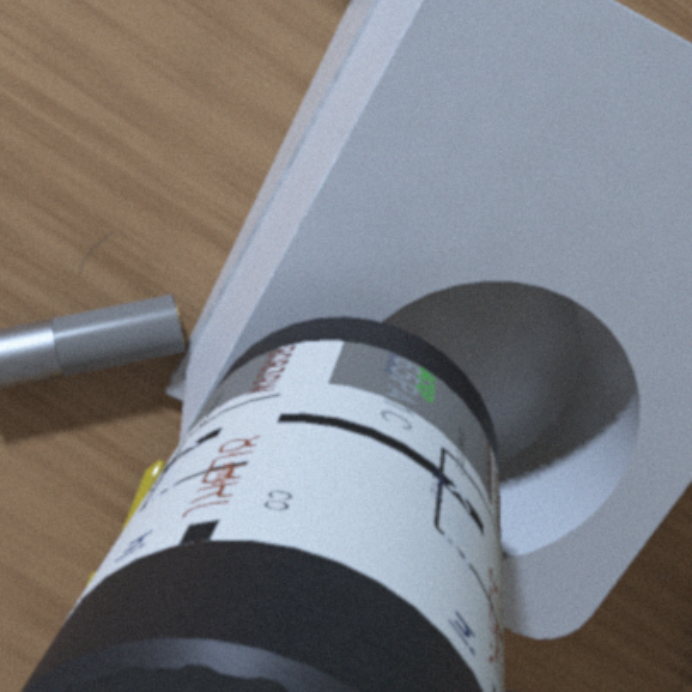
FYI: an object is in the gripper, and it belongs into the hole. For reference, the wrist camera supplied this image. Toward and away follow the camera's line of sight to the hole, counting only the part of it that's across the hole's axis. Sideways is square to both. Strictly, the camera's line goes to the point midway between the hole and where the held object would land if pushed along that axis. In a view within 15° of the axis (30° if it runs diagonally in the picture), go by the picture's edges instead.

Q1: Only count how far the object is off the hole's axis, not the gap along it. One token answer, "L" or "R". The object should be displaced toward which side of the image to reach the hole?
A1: R
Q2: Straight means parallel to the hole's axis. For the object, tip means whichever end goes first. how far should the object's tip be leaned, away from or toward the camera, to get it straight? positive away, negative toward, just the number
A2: -6°
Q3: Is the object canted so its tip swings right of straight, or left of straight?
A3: Right
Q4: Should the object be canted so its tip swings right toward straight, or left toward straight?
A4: Left
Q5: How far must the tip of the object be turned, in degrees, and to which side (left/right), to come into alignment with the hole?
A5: 12 degrees, left
